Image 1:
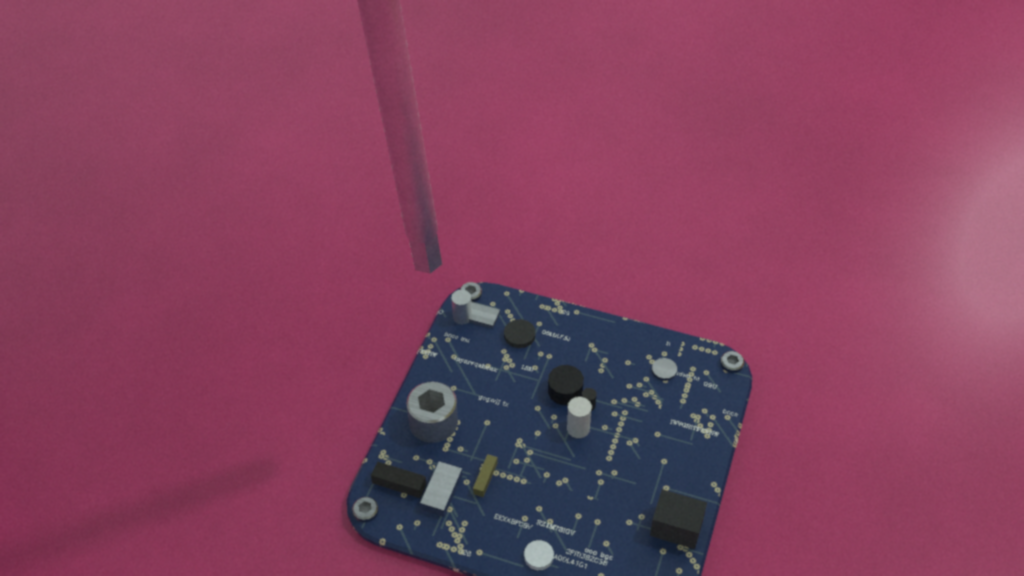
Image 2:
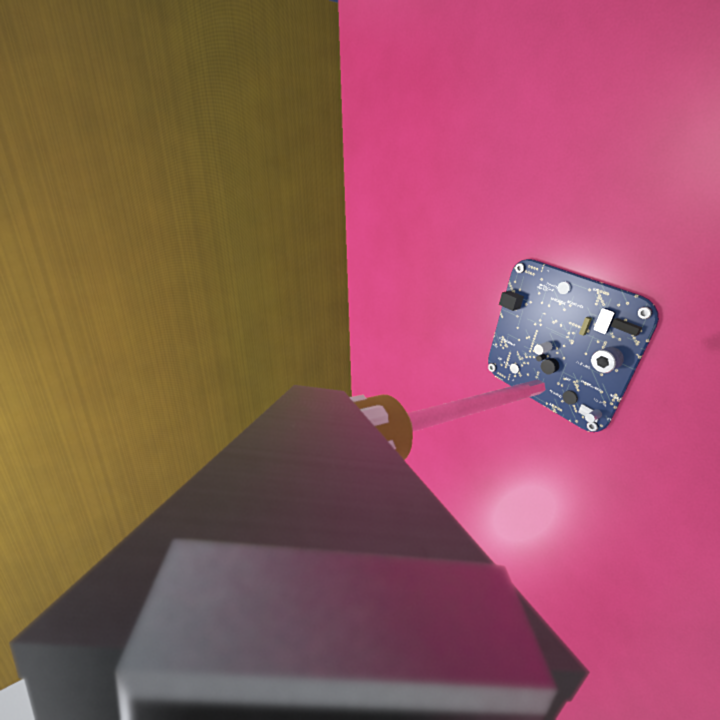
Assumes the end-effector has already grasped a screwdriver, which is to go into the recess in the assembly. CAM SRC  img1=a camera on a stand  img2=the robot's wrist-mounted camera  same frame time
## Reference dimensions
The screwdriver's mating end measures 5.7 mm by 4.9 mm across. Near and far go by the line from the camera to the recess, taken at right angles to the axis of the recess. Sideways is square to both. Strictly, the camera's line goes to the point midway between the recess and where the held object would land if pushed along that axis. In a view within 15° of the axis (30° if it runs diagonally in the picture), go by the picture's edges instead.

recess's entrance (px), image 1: x=431, y=400
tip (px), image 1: x=427, y=262
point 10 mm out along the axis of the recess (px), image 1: x=428, y=372
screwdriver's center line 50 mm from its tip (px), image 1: x=391, y=68
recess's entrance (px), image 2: x=602, y=361
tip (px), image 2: x=539, y=386
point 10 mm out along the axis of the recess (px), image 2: x=590, y=367
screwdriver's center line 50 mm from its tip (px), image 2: x=453, y=410
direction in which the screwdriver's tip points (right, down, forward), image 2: [0.80, -0.11, 0.59]
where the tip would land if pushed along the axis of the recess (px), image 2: x=597, y=359
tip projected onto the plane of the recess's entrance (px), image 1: x=440, y=403

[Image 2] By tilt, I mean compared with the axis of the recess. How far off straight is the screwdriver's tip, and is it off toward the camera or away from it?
6°, away from the camera

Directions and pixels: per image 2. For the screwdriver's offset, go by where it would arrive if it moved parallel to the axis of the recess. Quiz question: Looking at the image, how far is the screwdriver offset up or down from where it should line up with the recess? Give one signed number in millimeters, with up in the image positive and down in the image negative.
+1.7 mm

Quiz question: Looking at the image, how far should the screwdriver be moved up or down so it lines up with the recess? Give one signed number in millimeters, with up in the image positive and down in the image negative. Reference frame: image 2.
-1.7 mm

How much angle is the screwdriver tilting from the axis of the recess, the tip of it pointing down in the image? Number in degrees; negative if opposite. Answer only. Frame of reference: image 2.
5

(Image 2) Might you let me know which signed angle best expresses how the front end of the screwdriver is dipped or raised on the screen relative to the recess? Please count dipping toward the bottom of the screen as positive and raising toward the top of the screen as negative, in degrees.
+5°

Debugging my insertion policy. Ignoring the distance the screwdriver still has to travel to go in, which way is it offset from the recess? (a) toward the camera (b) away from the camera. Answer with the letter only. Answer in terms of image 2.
b

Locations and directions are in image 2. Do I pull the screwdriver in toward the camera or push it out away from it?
Pull it in toward the camera, 1.3 mm.

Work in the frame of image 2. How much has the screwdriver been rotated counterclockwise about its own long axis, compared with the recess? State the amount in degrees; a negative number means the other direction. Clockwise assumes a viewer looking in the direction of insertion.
2
